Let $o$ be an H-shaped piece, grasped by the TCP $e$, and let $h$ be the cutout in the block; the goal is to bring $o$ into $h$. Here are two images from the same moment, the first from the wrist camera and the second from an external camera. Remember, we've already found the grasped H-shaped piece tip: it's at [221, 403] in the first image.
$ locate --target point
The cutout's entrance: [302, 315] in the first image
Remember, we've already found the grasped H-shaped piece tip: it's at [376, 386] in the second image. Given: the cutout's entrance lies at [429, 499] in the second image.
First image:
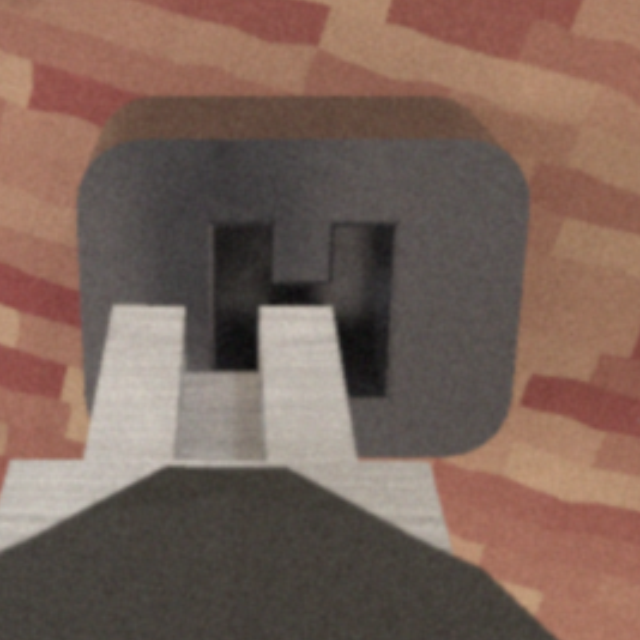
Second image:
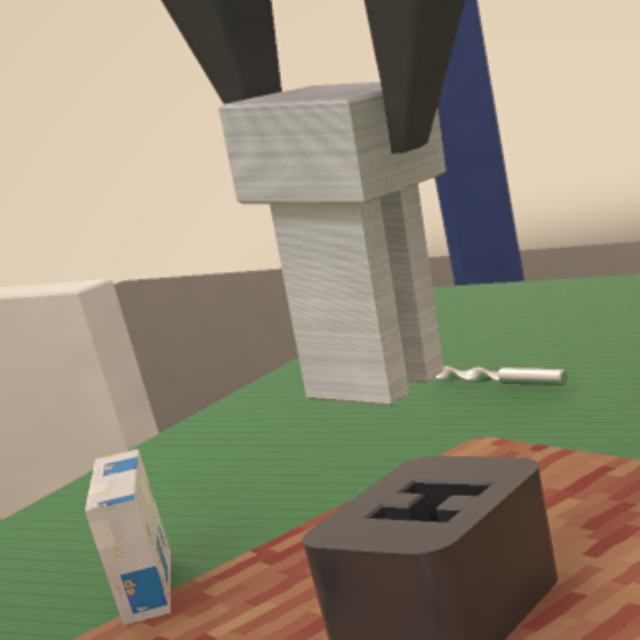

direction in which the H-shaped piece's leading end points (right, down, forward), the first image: [0.01, -0.51, 0.86]
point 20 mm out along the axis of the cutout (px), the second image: [418, 447]
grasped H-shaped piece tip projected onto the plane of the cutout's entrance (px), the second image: [406, 517]
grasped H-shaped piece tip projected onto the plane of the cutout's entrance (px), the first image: [222, 312]

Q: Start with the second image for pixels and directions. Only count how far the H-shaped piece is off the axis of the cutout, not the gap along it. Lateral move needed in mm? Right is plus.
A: 9.4 mm

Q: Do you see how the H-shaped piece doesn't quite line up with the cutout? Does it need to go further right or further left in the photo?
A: It needs to go further right.

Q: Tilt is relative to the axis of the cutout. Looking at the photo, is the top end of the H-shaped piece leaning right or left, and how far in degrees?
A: Right, 3.2°

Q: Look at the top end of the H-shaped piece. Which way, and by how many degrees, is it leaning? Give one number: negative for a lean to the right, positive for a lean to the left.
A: -3.2°

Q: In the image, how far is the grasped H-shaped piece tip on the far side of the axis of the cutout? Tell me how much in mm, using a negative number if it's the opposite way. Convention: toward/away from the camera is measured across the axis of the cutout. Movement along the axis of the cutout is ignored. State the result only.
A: -11.7

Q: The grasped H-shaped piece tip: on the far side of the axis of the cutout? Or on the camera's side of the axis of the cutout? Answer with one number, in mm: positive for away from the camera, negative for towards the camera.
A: -11.7

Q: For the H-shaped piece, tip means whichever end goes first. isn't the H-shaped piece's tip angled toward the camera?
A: no

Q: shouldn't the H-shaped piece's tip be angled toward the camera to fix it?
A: yes

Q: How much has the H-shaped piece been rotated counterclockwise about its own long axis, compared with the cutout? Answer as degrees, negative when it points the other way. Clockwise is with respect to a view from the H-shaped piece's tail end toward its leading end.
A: -0.2
